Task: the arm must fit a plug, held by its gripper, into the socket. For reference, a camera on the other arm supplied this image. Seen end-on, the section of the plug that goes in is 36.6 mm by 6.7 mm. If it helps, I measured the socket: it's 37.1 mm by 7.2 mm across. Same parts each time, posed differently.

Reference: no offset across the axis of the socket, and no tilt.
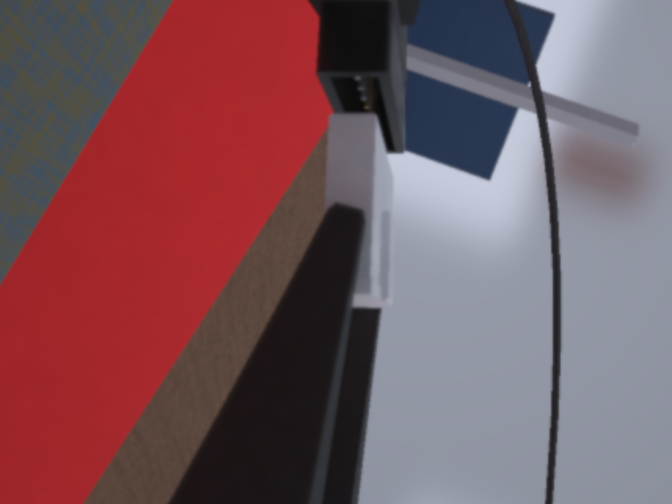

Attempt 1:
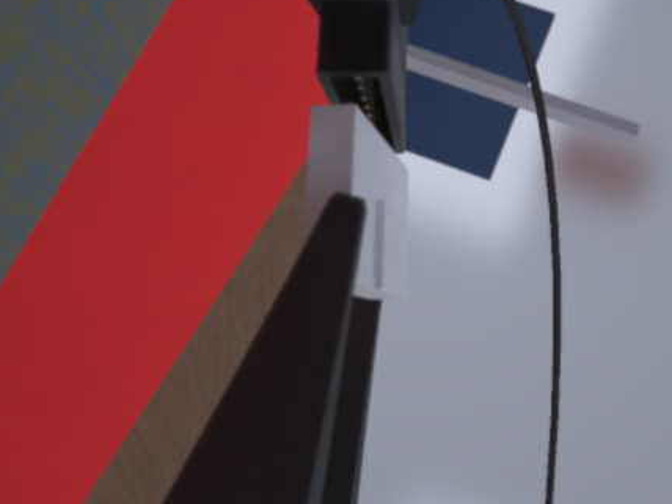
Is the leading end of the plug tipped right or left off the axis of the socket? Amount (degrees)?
0°
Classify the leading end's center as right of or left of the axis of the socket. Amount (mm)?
0.1 mm right
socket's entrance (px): [367, 120]
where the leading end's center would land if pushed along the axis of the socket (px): [368, 120]
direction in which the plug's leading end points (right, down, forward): [0.01, -0.97, 0.24]
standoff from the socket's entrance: 3.9 mm

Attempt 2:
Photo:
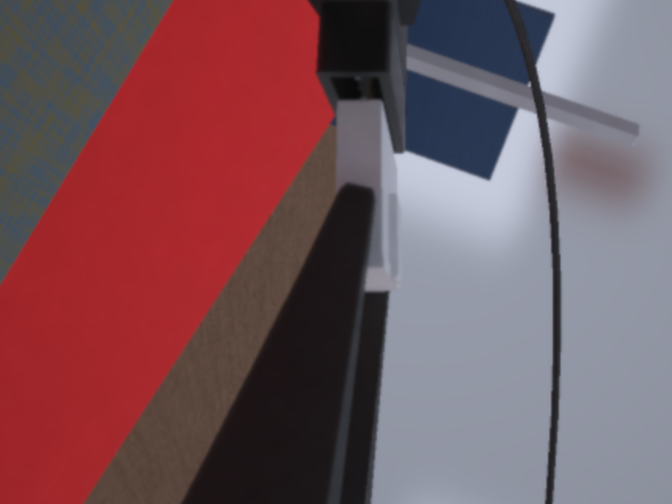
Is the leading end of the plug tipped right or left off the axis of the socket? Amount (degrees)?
2° left
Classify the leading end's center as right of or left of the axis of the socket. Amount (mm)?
0.8 mm right
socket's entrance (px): [367, 120]
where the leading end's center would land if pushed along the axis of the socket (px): [372, 128]
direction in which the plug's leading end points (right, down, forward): [-0.02, -0.97, 0.25]
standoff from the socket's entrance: 1.8 mm

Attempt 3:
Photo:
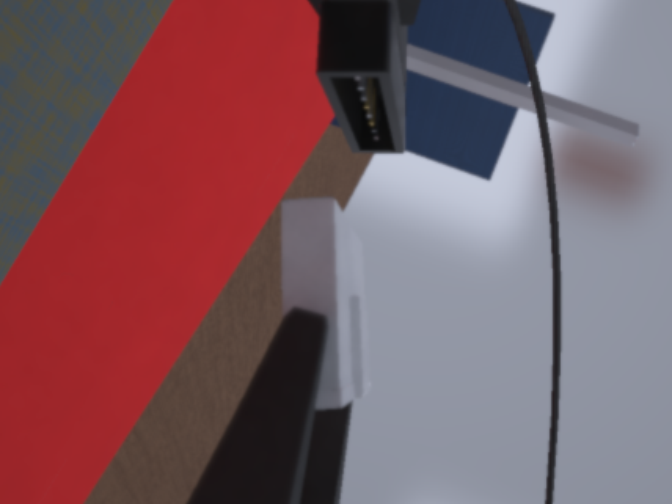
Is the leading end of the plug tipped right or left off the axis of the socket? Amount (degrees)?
4° left
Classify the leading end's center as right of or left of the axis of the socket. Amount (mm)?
5.5 mm left
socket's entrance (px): [367, 120]
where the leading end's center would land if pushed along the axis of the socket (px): [335, 106]
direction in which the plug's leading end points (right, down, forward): [-0.07, -0.96, 0.26]
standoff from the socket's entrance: 19.6 mm

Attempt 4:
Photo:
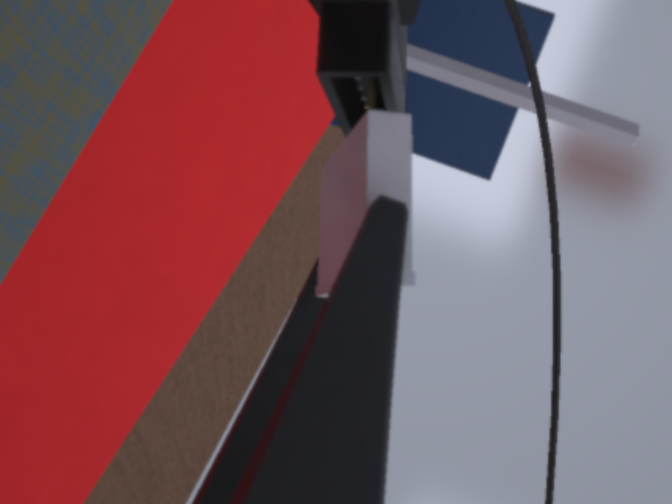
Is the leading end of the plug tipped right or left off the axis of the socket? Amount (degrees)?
1° left
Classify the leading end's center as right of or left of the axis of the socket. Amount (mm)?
1.2 mm left
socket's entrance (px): [367, 120]
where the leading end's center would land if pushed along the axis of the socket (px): [361, 123]
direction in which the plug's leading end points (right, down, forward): [-0.01, -0.98, 0.22]
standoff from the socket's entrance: 3.8 mm

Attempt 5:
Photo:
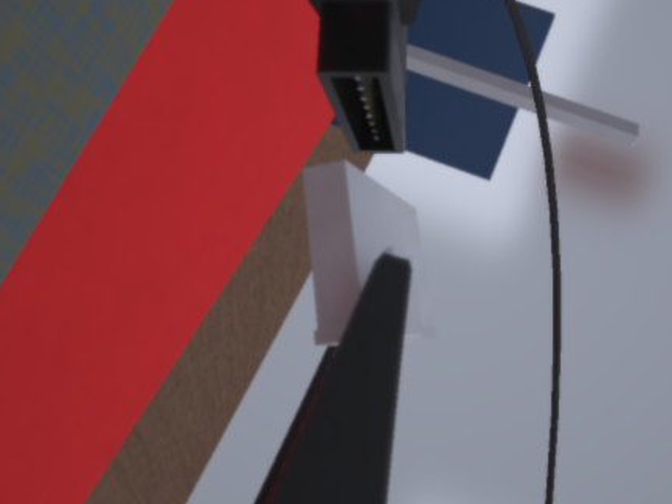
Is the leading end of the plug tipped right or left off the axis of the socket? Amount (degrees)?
9° left
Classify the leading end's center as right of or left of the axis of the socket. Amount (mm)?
0.4 mm right
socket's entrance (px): [367, 120]
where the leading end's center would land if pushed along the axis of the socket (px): [370, 125]
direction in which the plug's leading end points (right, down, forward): [-0.14, -0.95, 0.28]
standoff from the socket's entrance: 11.9 mm

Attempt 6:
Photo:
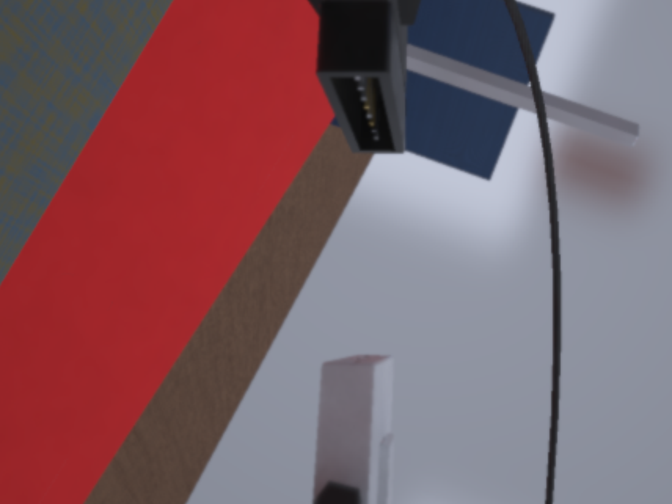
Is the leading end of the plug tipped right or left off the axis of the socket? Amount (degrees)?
1° right
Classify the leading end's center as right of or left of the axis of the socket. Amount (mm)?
0.8 mm right
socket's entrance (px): [367, 120]
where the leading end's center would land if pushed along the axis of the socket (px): [373, 116]
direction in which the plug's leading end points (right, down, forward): [0.03, -0.97, 0.24]
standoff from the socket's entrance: 39.7 mm

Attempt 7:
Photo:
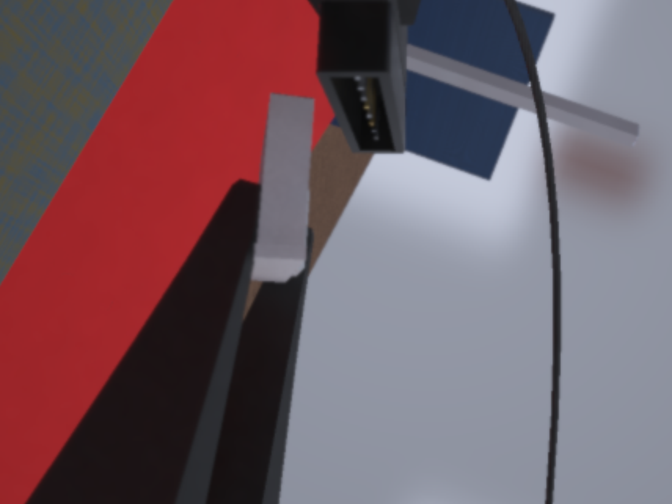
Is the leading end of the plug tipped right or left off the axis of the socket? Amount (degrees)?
0°
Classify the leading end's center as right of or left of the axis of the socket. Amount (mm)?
14.6 mm left
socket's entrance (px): [367, 120]
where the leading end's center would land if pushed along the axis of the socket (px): [284, 129]
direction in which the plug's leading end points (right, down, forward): [0.02, -0.97, 0.25]
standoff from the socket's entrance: 0.3 mm
